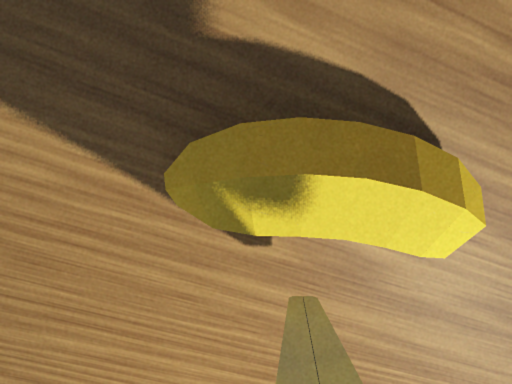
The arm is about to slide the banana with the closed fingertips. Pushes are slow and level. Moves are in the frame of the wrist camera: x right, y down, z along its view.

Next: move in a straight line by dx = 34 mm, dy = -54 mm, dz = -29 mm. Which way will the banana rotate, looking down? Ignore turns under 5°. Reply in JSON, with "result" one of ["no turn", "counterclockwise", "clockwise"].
{"result": "counterclockwise"}

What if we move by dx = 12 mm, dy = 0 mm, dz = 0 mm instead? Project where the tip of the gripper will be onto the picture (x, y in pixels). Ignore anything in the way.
[339, 301]

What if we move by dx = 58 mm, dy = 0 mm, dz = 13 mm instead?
[458, 289]
